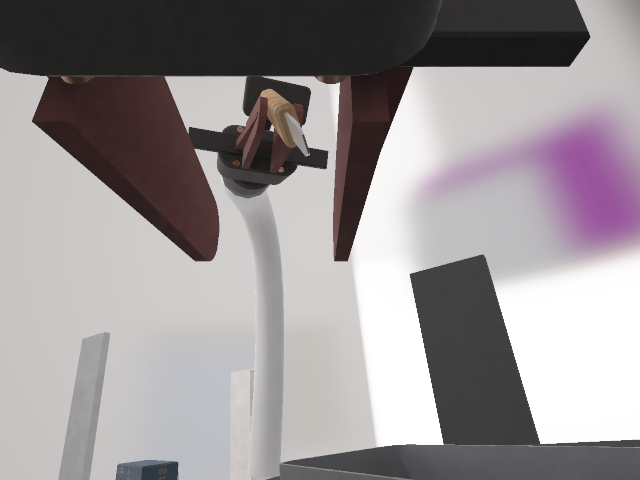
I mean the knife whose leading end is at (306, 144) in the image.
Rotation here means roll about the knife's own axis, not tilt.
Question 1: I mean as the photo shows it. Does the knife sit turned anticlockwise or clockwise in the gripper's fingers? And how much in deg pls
30° anticlockwise
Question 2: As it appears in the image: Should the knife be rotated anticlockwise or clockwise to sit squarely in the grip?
Clockwise
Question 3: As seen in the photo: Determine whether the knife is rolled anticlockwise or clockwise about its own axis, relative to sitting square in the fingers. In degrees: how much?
30° anticlockwise
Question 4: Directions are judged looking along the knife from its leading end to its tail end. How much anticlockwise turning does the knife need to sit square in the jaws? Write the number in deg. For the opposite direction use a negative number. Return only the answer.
-30
